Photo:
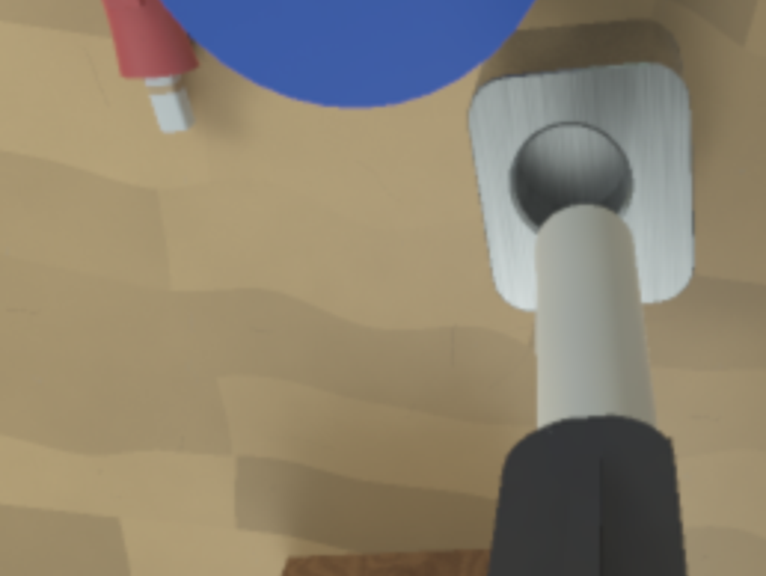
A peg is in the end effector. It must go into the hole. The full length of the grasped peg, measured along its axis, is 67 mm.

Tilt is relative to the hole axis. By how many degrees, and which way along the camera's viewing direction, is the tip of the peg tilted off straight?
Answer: 10° toward the camera
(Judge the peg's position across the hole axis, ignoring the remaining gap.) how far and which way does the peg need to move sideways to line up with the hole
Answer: 2.7 mm left
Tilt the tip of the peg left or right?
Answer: Right
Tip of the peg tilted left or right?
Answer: Left
